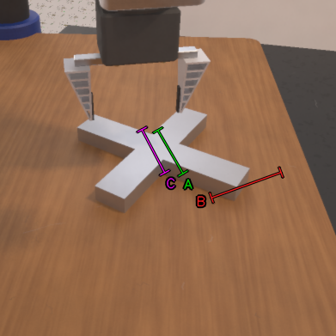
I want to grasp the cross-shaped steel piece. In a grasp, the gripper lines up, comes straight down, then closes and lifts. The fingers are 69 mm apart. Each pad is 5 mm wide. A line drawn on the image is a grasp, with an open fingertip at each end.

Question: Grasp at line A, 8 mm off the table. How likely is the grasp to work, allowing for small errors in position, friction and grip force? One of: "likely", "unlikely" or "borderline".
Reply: unlikely
